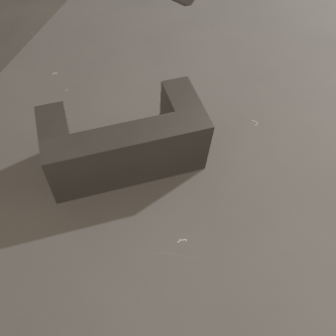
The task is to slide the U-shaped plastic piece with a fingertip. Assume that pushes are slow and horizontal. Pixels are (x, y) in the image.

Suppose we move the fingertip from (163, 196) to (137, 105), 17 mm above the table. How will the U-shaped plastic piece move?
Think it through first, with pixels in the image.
In the image, it goes mostly up.
The center of mass is at (125, 145).
The push's line passes right of the center of mass.
Pushing up, right of the center of mass, turns it counterclockwise.
Answer: It slides, and turns counterclockwise by about 45° (seen from above).
